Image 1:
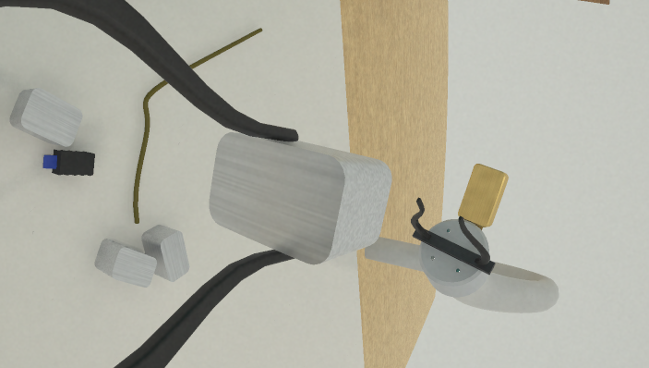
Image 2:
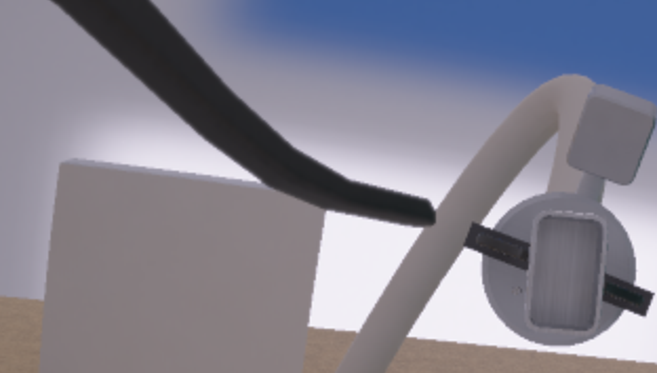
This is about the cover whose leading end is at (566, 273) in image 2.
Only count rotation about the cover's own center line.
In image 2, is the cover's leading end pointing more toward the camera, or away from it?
toward
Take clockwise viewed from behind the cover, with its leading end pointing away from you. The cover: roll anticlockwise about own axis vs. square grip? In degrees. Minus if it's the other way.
-16
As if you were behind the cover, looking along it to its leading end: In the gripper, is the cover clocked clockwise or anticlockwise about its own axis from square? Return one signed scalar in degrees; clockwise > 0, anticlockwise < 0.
16
